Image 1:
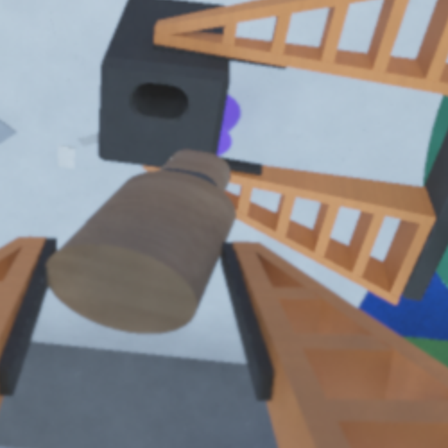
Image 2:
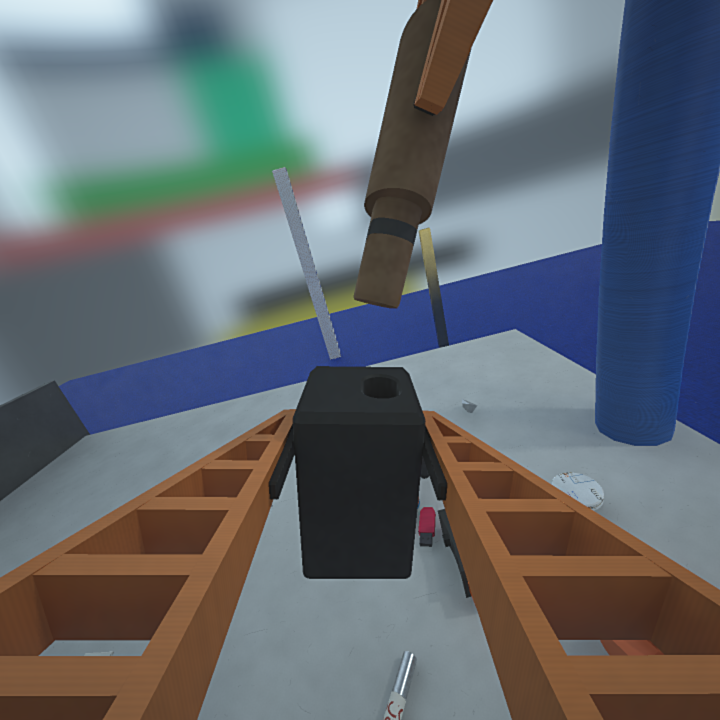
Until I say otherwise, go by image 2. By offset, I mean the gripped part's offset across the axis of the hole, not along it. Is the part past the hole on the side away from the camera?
No
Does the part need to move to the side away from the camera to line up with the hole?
Yes
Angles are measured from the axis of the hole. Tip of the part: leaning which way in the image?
Left
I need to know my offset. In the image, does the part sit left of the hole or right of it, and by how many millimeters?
Left of it, 2 mm
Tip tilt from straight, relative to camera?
14° toward the camera.
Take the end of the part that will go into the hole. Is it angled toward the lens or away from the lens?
Toward the lens
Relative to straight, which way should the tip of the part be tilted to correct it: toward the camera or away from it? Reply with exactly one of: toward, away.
away
